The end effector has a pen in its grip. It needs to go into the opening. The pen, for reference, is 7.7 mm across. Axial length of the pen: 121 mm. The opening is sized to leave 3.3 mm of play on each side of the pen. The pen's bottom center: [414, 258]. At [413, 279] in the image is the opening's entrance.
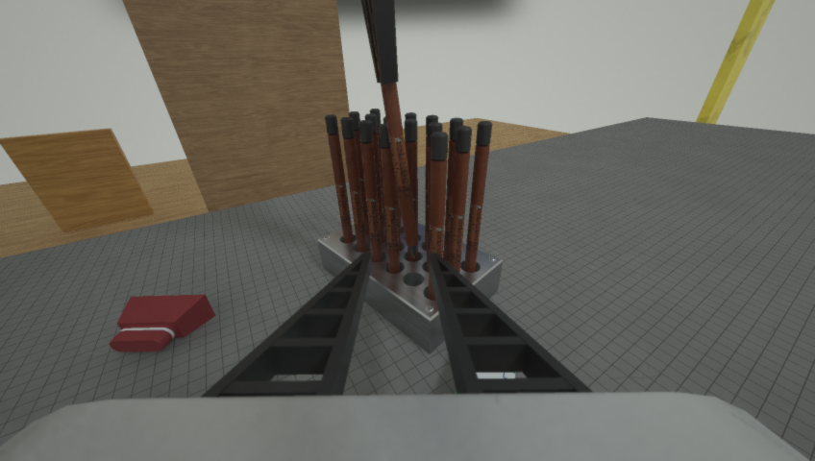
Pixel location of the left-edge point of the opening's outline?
[402, 279]
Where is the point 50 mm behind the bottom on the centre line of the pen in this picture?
[403, 182]
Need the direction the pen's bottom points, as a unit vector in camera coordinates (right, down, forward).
[0.13, 0.88, 0.45]
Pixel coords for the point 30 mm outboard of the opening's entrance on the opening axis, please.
[412, 239]
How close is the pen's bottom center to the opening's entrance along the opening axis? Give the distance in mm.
15.4 mm
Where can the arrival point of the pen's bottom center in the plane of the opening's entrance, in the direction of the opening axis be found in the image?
[414, 277]
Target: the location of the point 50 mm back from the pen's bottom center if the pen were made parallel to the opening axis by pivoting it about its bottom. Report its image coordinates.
[413, 183]
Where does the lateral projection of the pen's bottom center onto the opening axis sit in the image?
[413, 259]
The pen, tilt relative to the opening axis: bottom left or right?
Right
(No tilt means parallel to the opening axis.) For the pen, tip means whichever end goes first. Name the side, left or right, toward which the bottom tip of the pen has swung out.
right
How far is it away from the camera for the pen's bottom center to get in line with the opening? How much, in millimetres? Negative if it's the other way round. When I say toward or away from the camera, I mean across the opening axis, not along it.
-1.2
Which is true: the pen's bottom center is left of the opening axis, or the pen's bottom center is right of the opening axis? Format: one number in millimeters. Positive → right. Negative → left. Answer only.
0.9
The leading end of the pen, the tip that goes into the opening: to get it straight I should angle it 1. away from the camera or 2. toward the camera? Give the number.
1
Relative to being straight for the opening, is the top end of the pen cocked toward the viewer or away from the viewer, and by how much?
Away from the viewer, 3°
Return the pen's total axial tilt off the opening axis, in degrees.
7°
